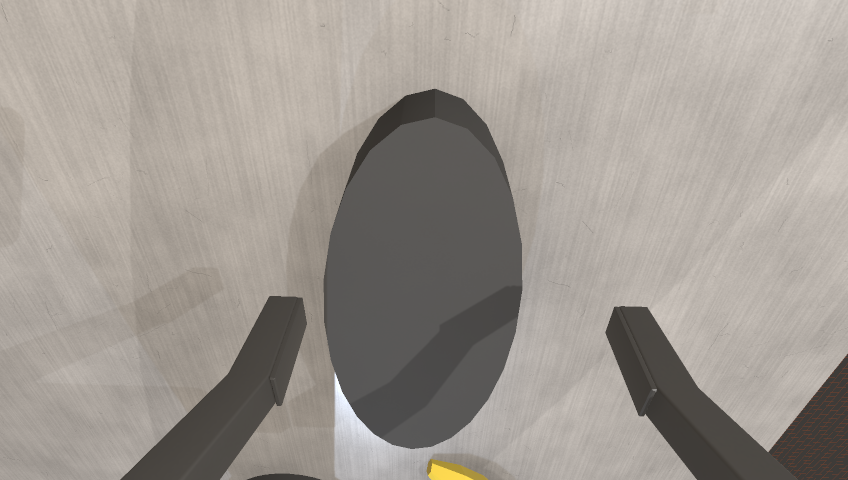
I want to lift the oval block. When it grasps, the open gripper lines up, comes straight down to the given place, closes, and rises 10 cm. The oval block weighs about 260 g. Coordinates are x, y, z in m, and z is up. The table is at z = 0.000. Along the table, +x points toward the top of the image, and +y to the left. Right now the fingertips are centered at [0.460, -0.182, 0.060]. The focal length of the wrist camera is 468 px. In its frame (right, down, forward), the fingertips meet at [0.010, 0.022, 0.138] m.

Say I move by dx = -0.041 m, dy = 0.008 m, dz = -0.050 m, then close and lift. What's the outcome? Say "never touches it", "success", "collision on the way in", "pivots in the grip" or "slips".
success

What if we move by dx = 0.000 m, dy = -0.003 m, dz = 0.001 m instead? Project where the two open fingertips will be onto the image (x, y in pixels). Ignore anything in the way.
[315, 312] and [620, 321]

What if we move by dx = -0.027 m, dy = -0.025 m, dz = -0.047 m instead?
[400, 277] and [619, 284]

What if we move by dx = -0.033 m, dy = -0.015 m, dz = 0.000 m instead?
[364, 382] and [632, 390]

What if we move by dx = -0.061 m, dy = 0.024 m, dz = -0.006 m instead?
[268, 414] and [503, 421]
